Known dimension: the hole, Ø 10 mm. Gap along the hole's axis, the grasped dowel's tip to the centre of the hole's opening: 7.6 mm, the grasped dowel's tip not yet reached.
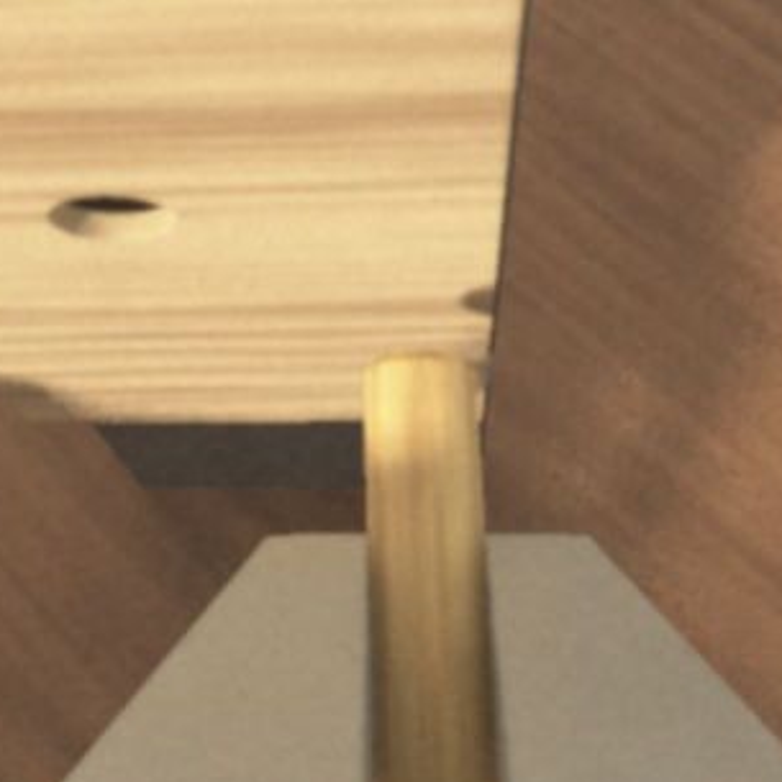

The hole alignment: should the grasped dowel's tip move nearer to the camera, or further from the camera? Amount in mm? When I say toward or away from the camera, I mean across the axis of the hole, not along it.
Nearer, 10.1 mm
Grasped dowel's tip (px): (418, 361)
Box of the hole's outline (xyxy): [47, 195, 178, 241]
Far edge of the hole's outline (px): (117, 241)
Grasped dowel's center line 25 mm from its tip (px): (433, 717)
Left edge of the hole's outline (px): (47, 218)
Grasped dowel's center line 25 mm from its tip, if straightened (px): (433, 717)
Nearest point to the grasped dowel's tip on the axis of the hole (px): (106, 318)
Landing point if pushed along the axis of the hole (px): (414, 267)
